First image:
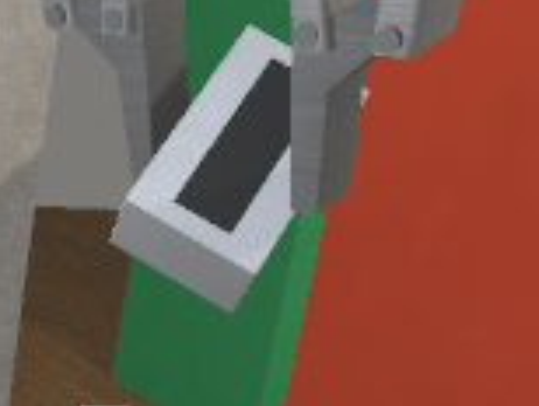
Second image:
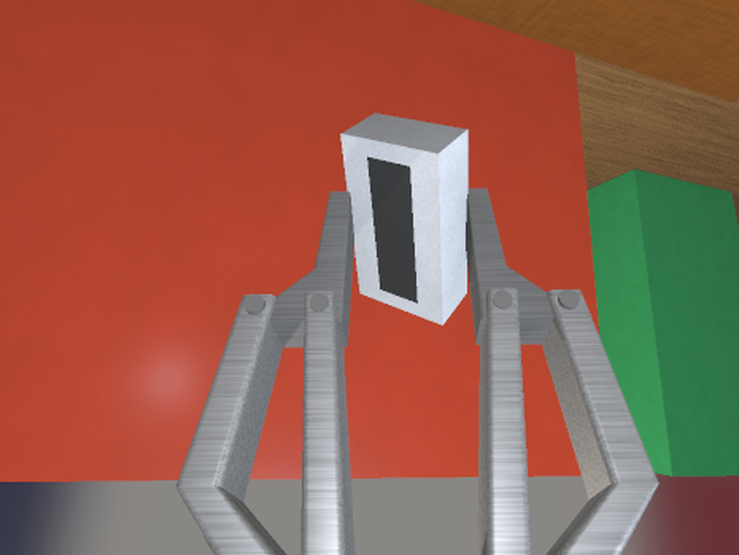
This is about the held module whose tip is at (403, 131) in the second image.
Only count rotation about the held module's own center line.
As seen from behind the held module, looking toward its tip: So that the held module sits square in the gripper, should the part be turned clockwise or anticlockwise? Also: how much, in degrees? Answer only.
32 degrees clockwise
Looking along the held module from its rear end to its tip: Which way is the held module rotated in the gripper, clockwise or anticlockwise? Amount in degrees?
32 degrees anticlockwise
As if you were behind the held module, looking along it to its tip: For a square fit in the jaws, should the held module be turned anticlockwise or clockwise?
Clockwise
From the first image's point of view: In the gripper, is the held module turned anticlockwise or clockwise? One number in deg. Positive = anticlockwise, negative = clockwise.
-32
